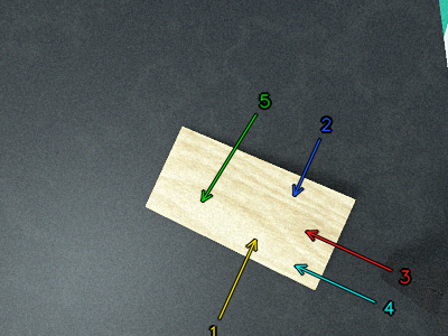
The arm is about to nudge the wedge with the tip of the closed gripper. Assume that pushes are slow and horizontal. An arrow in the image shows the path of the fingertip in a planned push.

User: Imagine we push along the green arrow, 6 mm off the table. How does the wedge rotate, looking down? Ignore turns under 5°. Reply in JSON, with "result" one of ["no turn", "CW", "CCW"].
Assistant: {"result": "CCW"}
